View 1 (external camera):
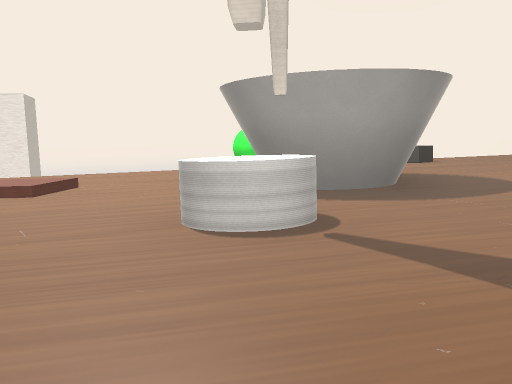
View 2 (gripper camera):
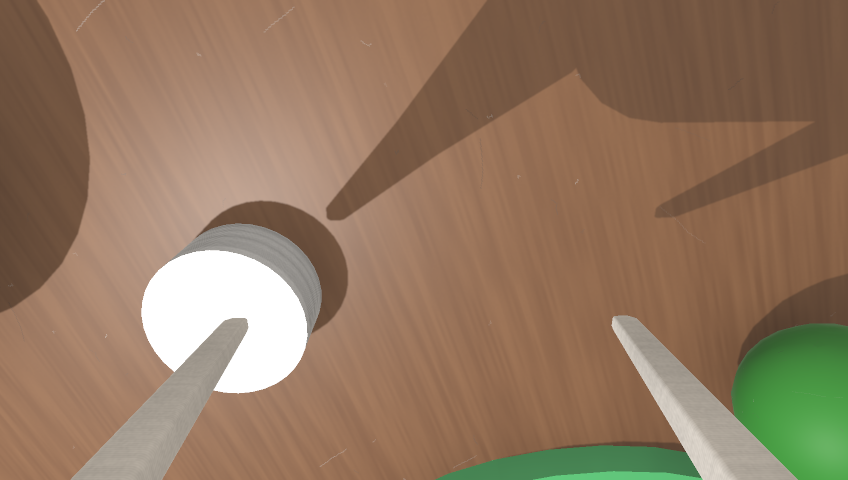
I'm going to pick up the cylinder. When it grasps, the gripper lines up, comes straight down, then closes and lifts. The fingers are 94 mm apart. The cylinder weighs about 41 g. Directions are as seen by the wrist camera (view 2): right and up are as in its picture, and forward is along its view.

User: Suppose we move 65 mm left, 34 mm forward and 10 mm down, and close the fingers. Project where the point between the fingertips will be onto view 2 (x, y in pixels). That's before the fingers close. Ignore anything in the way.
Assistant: (228, 334)

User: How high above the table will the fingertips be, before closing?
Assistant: 16 mm

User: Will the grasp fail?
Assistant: No.
